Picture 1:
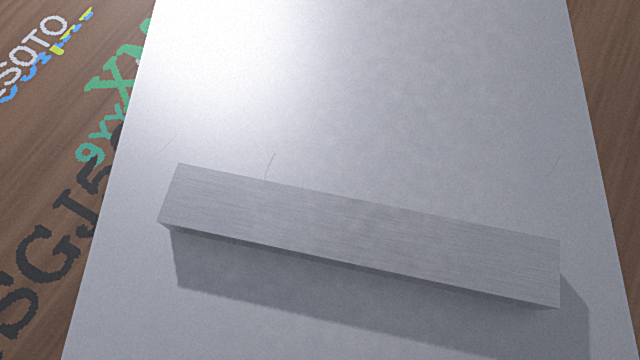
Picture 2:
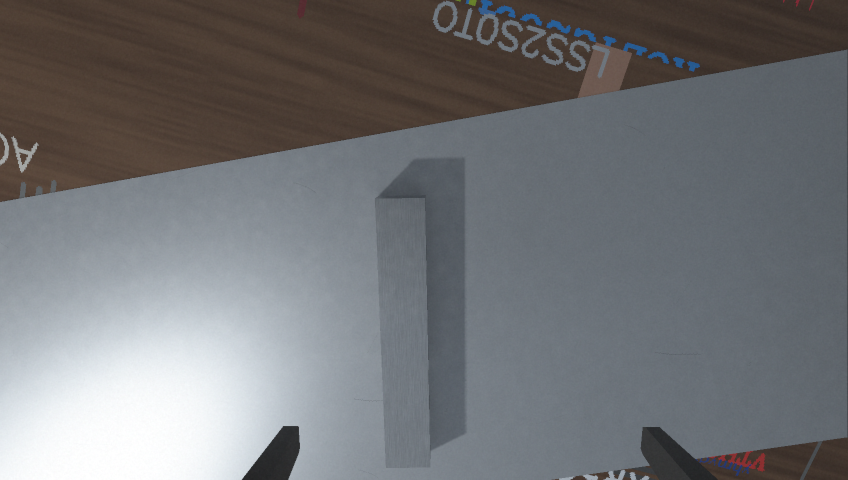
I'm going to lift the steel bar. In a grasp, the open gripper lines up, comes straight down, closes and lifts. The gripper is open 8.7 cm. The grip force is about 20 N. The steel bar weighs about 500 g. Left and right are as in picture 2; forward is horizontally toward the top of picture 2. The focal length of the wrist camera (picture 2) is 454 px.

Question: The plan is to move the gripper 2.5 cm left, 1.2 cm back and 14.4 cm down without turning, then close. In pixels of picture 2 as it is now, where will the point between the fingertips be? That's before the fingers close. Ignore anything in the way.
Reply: (403, 300)

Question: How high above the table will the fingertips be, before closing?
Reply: 0.5 cm

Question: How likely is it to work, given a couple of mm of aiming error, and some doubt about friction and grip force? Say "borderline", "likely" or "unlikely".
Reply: likely
